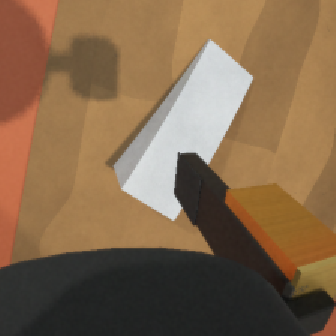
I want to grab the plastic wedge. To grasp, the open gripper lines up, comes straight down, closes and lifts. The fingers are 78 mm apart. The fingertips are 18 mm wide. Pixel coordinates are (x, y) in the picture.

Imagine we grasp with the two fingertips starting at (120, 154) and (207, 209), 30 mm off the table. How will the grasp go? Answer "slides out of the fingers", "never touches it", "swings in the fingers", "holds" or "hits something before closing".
holds
